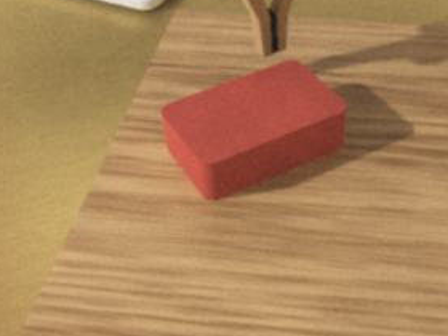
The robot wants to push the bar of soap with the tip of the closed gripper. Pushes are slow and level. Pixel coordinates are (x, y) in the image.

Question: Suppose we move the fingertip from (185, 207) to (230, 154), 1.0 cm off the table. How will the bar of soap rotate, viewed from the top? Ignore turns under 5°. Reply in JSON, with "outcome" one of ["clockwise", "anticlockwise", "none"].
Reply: {"outcome": "none"}
